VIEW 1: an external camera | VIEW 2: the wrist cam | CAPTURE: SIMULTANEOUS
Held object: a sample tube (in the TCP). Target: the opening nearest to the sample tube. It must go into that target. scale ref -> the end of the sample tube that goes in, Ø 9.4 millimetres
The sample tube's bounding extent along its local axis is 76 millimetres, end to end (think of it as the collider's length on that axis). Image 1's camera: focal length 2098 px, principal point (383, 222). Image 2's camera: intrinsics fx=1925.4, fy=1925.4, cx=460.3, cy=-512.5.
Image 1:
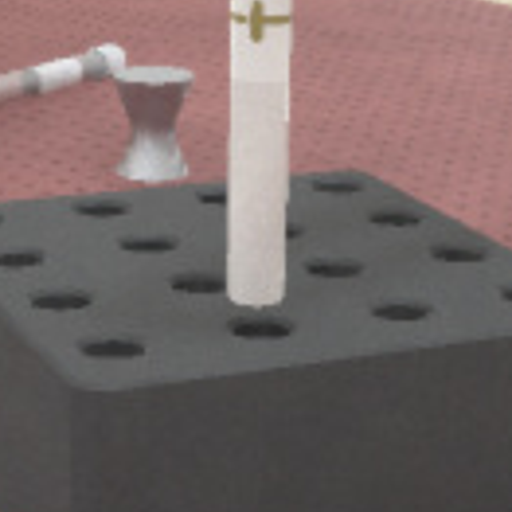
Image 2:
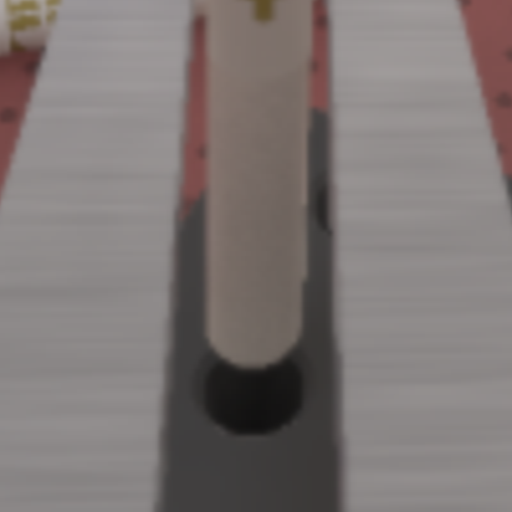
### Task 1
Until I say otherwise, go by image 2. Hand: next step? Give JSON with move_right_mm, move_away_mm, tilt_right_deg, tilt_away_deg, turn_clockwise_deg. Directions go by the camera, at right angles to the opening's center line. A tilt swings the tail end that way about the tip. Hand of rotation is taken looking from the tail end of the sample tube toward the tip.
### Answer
{"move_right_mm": 0.1, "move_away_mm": -1.7, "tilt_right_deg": 0, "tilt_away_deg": 0, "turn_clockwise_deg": 0}
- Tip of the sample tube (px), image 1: (255, 297)
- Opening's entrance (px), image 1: (261, 326)
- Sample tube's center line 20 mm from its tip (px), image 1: (257, 181)
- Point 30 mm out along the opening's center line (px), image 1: (264, 152)
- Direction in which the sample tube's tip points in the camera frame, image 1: [-0.04, 0.96, 0.28]
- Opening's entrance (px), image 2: (254, 383)
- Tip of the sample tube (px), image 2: (254, 330)
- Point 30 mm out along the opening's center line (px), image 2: (259, 162)
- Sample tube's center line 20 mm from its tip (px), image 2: (257, 183)
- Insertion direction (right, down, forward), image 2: [-0.06, 0.89, 0.44]
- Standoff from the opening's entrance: 5 mm
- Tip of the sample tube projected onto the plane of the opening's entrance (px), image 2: (253, 368)
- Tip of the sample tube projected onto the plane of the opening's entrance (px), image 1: (254, 329)
